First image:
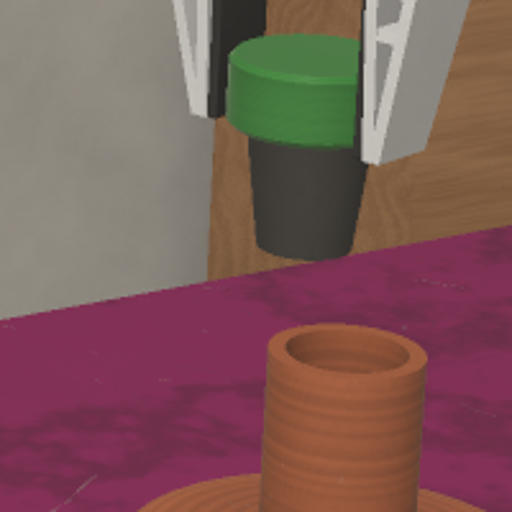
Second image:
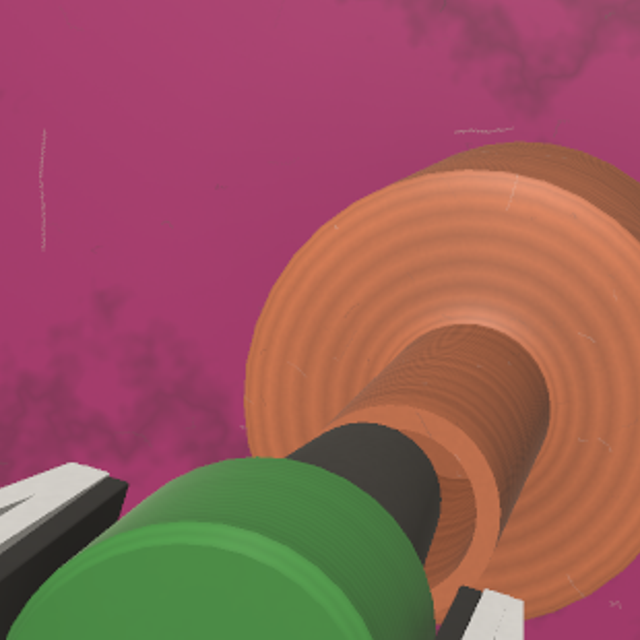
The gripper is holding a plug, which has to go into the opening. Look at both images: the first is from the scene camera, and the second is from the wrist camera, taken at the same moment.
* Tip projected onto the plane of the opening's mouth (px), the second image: [429, 415]
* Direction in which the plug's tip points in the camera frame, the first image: [0.00, 0.97, 0.25]
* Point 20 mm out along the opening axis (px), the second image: [322, 612]
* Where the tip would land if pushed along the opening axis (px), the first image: [296, 367]
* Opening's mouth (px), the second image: [391, 513]
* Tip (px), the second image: [363, 500]
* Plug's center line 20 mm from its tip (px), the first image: [310, 127]
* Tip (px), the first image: [303, 245]
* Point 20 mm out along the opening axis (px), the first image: [354, 237]
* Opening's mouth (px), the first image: [347, 351]
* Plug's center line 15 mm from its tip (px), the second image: [295, 586]

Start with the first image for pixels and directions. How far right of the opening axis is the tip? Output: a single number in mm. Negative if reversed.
-7.9

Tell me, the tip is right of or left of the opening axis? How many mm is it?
7.9 mm left

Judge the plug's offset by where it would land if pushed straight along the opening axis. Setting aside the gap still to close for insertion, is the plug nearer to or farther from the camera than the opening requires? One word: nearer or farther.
nearer

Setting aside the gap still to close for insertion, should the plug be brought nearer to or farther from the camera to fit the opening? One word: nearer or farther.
farther
